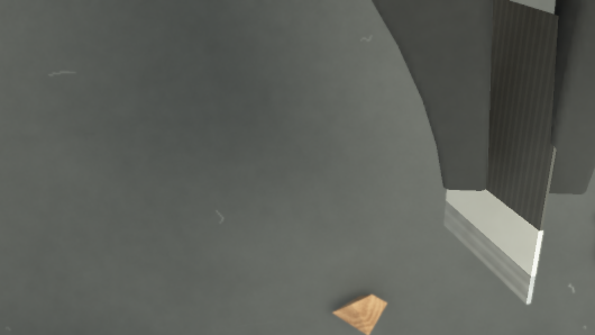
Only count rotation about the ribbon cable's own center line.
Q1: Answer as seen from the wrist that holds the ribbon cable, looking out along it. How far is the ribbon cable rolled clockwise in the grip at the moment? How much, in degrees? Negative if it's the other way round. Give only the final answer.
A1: -29
